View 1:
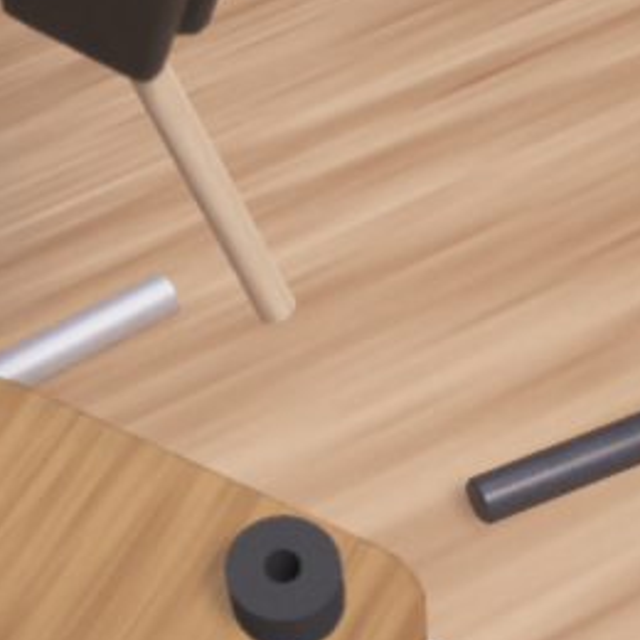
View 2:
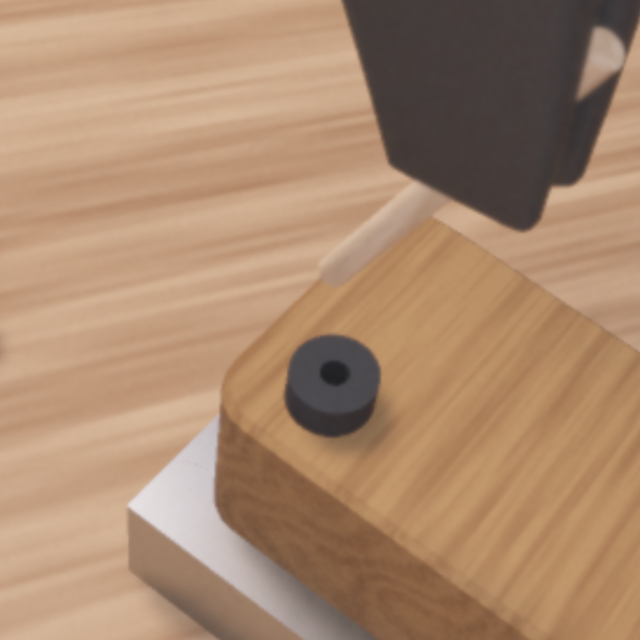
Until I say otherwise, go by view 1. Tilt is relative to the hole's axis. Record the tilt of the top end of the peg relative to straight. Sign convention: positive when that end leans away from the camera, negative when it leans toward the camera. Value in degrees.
16°
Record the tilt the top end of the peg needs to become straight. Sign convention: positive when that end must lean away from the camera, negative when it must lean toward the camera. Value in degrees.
-16°
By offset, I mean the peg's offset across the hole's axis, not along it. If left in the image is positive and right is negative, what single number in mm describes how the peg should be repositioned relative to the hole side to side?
+4 mm
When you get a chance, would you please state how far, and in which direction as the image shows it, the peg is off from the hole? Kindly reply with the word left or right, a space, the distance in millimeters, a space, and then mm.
right 4 mm
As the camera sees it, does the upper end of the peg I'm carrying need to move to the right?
Yes
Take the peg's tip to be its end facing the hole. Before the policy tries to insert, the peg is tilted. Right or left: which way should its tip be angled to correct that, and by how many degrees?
Left, 17 degrees
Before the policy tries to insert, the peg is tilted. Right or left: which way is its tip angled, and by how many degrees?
Right, 17 degrees
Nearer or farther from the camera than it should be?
farther
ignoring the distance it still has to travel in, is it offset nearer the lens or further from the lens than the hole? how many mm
further from the lens, 8 mm
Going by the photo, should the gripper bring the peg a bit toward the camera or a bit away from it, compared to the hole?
A bit toward the camera, 8 mm.
